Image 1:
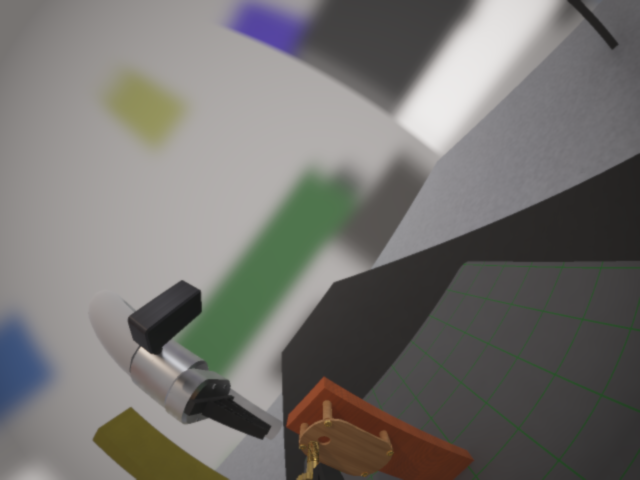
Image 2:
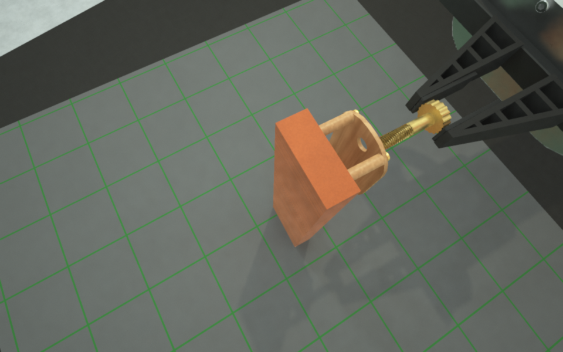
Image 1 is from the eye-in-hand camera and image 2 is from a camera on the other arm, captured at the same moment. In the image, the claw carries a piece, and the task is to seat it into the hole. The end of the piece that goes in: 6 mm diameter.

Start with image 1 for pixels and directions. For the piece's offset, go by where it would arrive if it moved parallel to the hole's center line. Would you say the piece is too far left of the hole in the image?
Yes
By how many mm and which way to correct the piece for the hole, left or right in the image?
5.5 mm right
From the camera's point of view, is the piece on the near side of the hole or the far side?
The far side.
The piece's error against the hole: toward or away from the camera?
Away
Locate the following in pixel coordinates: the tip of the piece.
[313, 444]
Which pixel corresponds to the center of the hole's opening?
[324, 440]
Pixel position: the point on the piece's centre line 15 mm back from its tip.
[313, 462]
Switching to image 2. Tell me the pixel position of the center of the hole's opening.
[365, 142]
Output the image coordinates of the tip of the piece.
[376, 146]
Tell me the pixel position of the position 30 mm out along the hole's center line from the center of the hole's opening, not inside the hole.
[420, 114]
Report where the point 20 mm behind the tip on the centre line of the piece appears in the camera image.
[414, 126]
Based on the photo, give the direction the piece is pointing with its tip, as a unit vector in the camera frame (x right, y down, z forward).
[-0.88, 0.44, -0.18]
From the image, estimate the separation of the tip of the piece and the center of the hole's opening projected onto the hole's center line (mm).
1.5
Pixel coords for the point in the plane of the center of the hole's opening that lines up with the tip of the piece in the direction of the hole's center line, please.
[373, 147]
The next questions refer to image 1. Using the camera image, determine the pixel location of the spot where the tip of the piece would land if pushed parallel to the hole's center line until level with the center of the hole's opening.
[313, 442]
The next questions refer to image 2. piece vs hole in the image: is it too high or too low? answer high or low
low
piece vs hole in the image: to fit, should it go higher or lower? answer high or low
high
